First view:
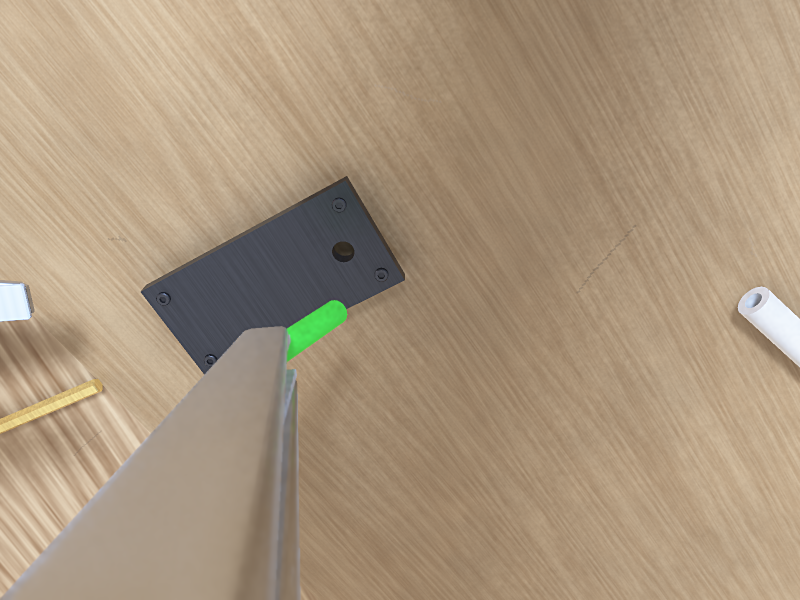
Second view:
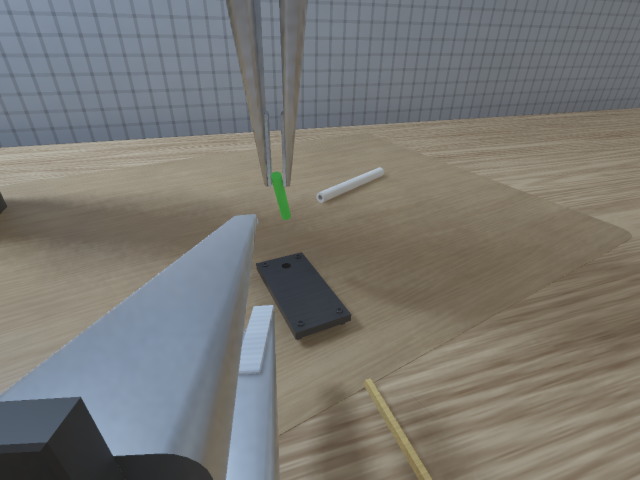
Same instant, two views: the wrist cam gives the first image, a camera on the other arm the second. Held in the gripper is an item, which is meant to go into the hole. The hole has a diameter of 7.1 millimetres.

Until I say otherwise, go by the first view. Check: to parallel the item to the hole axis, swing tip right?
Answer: No
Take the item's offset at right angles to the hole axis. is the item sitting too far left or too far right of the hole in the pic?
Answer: too far right
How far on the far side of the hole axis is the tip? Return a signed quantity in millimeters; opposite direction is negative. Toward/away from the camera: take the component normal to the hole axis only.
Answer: 0.7
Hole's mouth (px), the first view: (343, 251)
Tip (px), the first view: (336, 312)
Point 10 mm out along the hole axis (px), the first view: (340, 264)
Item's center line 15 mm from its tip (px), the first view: (306, 332)
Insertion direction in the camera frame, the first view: [0.01, -0.43, 0.90]
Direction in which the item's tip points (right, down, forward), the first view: [0.42, -0.32, 0.85]
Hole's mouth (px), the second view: (286, 265)
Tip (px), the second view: (286, 216)
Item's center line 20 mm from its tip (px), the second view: (281, 196)
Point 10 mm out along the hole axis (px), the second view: (285, 254)
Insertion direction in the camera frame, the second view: [-0.02, 0.86, 0.52]
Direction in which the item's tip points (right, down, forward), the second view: [0.08, 0.57, 0.82]
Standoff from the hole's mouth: 40.7 mm
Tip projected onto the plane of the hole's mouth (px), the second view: (288, 264)
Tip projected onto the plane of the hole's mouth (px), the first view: (348, 255)
